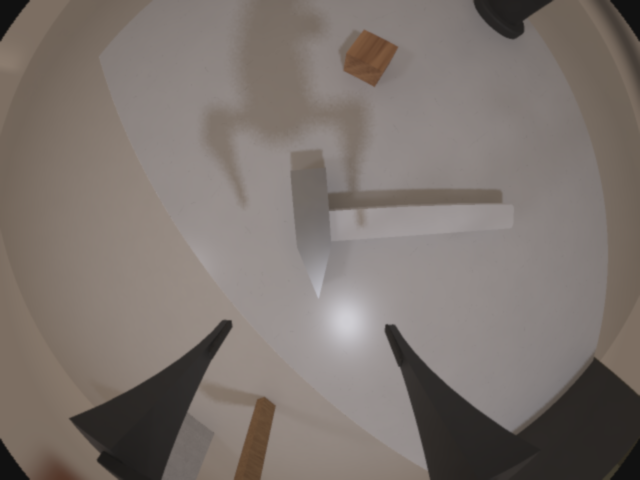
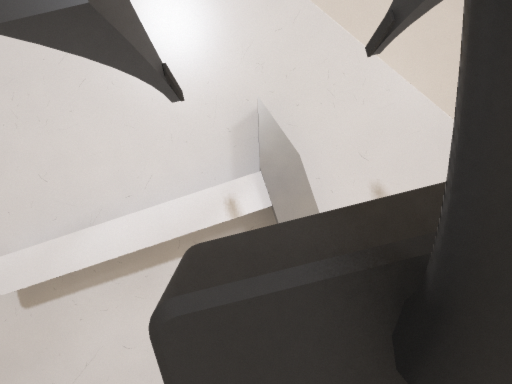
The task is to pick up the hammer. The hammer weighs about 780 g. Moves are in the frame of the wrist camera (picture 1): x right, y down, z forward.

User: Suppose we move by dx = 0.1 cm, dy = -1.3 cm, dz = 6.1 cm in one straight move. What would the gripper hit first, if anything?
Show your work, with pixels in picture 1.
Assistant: Path of the gripper's tip: [306, 328] to [311, 289]
Height above the table: 10.5 cm to 4.3 cm
Nothing is in the way.
Answer: Nothing
